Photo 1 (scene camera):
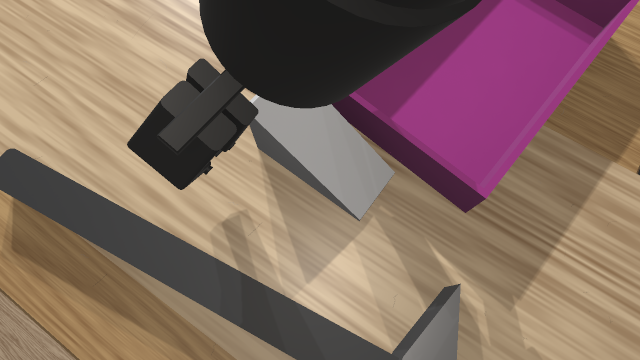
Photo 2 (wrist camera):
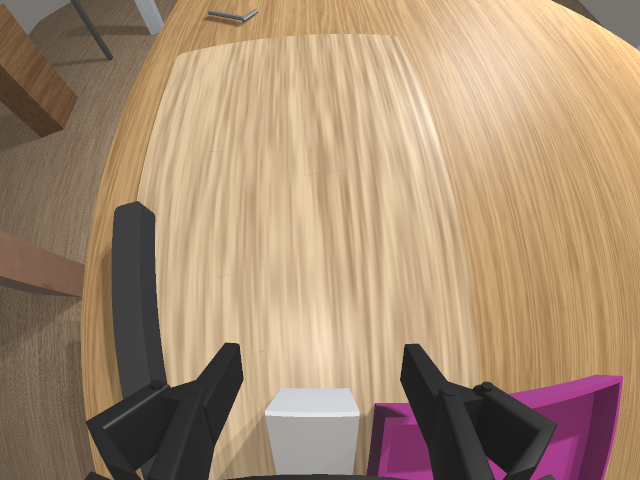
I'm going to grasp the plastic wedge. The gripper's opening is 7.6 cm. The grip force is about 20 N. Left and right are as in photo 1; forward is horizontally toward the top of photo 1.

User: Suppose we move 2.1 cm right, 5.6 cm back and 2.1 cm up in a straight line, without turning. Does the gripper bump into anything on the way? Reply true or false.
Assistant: true
